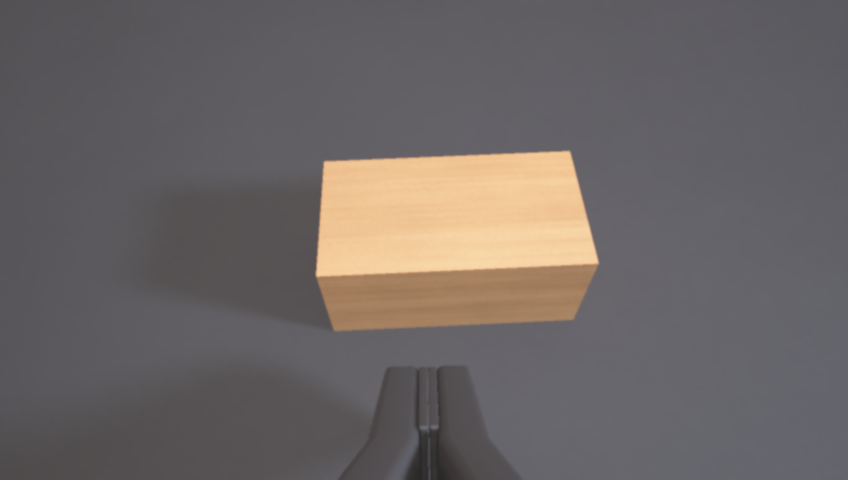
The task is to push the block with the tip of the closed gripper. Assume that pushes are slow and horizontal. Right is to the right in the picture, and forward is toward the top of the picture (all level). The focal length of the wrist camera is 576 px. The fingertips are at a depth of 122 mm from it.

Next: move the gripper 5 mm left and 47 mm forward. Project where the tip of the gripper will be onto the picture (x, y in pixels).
(407, 224)

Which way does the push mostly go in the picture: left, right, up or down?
up

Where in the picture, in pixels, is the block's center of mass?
(450, 242)

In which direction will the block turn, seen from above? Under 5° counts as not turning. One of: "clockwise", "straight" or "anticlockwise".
clockwise

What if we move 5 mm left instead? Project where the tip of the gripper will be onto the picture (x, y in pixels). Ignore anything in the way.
(402, 404)

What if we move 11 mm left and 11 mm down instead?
(378, 420)
